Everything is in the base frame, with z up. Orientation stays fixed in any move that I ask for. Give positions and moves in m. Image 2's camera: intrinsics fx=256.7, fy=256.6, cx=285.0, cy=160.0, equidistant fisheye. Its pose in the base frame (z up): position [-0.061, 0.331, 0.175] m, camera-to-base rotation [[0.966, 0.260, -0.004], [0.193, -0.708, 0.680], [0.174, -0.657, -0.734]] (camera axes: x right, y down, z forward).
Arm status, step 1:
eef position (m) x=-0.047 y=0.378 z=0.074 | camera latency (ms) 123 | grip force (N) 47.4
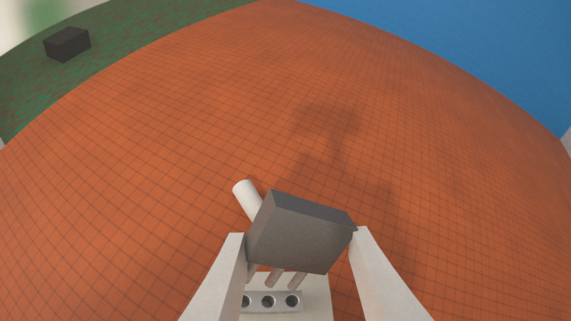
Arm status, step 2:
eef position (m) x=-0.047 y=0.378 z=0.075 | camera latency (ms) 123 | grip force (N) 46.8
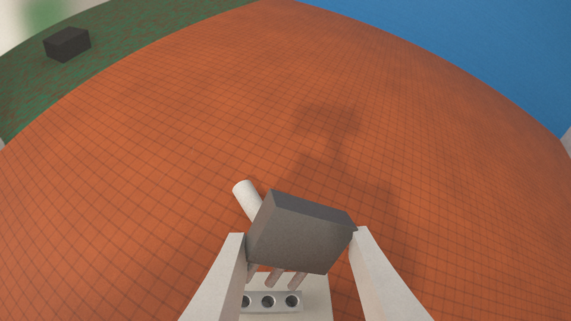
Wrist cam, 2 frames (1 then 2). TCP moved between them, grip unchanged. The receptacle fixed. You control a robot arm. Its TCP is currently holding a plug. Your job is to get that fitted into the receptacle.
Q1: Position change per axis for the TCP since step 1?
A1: x=0.000 y=0.000 z=0.001
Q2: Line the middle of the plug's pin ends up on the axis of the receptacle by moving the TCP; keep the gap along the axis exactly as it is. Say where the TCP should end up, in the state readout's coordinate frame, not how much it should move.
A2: x=-0.045 y=0.372 z=0.075
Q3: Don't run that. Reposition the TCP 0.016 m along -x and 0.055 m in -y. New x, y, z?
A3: x=-0.063 y=0.323 z=0.075
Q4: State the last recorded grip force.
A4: 46.8 N
